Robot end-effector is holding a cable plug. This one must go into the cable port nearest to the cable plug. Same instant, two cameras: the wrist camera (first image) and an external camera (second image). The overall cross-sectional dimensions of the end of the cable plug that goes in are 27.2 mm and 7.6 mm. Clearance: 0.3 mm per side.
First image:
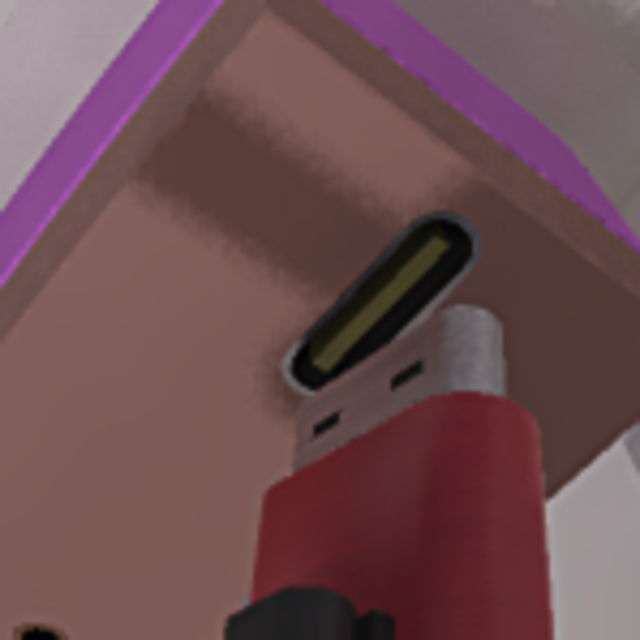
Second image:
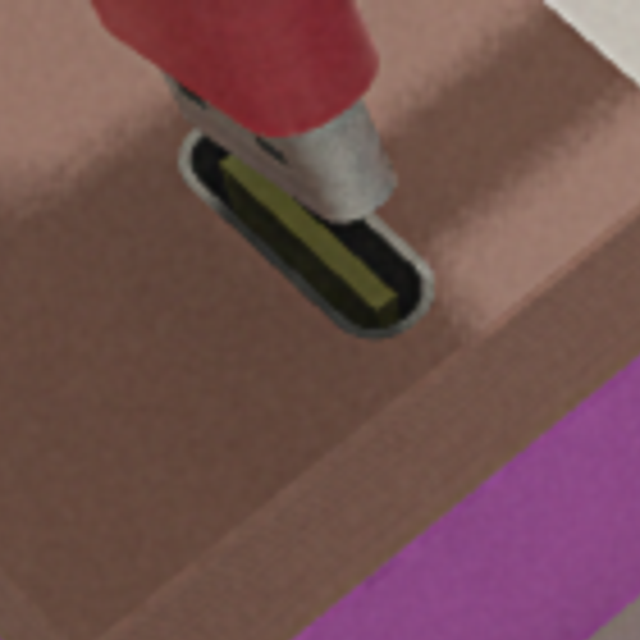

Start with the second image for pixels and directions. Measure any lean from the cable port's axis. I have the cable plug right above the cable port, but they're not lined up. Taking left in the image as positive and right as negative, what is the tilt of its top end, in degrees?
9°
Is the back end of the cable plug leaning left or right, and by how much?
Left, 9°
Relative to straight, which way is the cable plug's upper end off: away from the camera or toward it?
Its upper end is off away from the camera.
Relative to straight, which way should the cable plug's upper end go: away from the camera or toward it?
Its upper end should go toward the camera.
